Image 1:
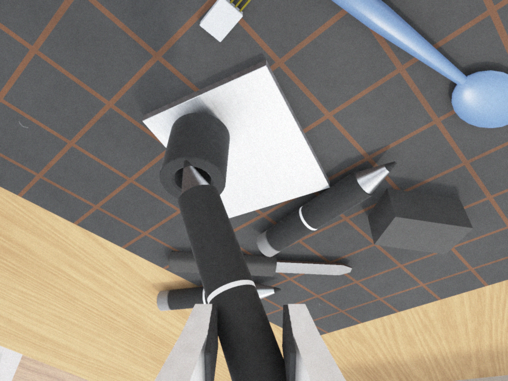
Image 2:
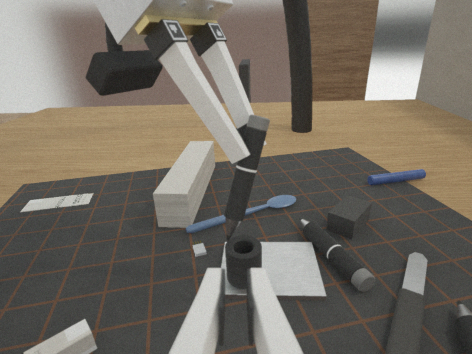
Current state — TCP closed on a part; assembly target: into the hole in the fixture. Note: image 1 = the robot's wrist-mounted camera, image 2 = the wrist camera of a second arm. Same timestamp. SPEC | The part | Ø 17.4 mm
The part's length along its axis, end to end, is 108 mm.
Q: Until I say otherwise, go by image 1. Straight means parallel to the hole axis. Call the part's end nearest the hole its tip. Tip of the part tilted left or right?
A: Left

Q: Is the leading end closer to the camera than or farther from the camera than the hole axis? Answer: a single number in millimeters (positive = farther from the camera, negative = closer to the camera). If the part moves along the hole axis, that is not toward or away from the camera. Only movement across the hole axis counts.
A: -14

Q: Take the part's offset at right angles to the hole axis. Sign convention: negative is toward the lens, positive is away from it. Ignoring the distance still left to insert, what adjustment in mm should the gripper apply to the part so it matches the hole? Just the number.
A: 14

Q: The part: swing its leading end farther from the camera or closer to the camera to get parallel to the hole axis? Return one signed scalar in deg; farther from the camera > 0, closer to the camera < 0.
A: 1
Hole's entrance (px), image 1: (192, 181)
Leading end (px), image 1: (185, 161)
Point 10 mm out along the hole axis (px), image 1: (189, 197)
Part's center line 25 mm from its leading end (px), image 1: (201, 205)
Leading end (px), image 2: (227, 240)
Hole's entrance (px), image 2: (243, 246)
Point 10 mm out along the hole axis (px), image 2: (243, 236)
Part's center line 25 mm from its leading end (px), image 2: (234, 213)
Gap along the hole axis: 2 mm
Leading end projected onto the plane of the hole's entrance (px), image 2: (227, 241)
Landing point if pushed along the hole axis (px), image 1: (186, 158)

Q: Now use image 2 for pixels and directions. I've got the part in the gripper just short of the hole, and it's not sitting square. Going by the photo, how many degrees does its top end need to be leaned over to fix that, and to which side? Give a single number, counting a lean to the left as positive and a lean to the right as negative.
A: 17°

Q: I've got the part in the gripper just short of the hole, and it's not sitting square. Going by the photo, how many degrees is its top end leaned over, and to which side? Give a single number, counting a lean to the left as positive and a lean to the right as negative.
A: -17°
